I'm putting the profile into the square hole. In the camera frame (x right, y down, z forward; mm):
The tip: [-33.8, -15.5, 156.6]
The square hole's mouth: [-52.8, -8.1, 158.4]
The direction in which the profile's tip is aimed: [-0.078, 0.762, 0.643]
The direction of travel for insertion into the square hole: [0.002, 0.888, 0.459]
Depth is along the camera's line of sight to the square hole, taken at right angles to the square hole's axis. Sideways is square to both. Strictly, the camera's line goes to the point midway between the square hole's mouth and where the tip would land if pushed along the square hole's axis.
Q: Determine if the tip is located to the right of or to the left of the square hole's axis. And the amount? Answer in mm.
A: 18.7 mm right

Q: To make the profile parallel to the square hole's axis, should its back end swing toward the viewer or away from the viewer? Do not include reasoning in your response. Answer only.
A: away

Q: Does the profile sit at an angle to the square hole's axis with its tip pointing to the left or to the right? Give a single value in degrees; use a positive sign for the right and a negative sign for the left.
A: -1
